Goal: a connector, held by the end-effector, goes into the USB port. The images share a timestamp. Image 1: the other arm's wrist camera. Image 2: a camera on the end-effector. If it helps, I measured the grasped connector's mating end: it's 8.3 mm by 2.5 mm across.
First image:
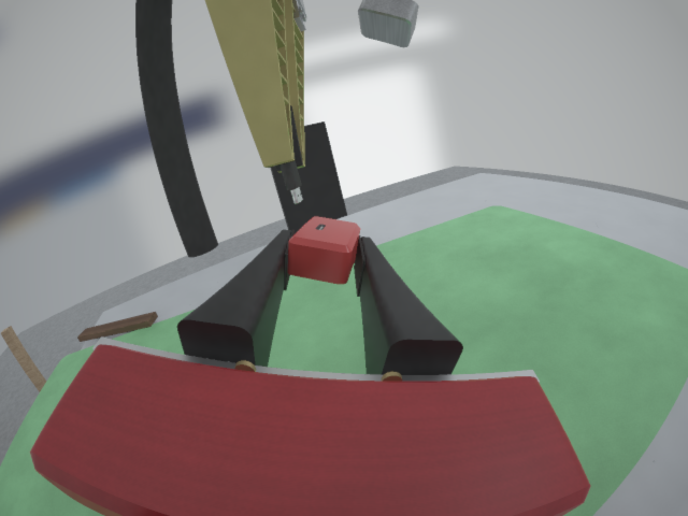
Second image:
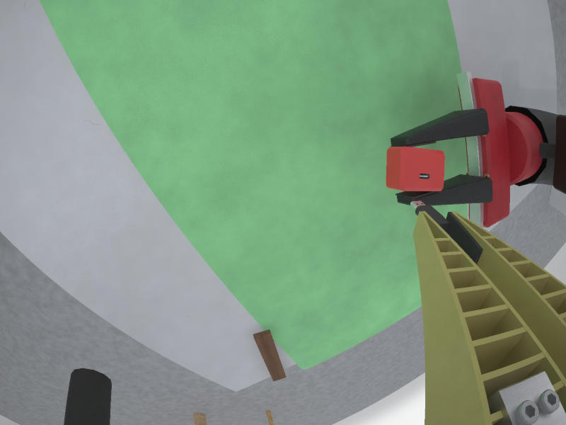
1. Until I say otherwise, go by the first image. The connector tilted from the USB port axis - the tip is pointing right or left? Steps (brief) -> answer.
Tip at (298, 201)
10 mm back along its center line: (293, 182)
If it were straight, that would be at (300, 181)
The difference has a component of 7.4 px left
At about 2.11 px/mm, that's 7.4 / 2.11 = 3.5 mm
Its tail end leans asin(3.5 / 10) = 20° that way, so its tip points right
So: Right

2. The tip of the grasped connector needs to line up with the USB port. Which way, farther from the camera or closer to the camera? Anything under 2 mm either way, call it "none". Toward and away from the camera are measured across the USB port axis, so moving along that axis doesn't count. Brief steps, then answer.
The first image: tip at (298, 201), USB port at (320, 226)
The second image: tip at (415, 202), USB port at (424, 176)
Let g be the gap along the axis, d the offset away from the first image's camera, and s the offset to the right in the first image
s ≈ -11.2 mm
In the first image it looks 11.0 mm out along the axis: 0.95 g + 0.3 d + 0.01 s = 11.0
In the second image it looks -3.6 mm out along the axis: 0.68 g - 0.71 d - 0.21 s = -3.6
Solving: g = 6.9 mm, d = 15.0 mm
So: Closer
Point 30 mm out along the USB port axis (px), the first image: (328, 159)
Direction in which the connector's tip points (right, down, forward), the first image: [0.24, 0.90, 0.36]
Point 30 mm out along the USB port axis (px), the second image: (462, 180)
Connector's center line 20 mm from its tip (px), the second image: (437, 222)
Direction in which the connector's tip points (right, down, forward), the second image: [-0.23, -0.52, 0.82]
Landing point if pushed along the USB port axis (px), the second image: (408, 201)
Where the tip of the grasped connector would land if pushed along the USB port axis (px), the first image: (297, 215)

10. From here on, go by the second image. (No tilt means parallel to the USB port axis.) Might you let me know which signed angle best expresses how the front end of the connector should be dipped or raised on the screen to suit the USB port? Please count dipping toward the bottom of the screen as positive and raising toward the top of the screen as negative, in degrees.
+21°

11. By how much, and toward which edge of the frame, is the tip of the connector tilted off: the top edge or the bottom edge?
21° toward the top edge
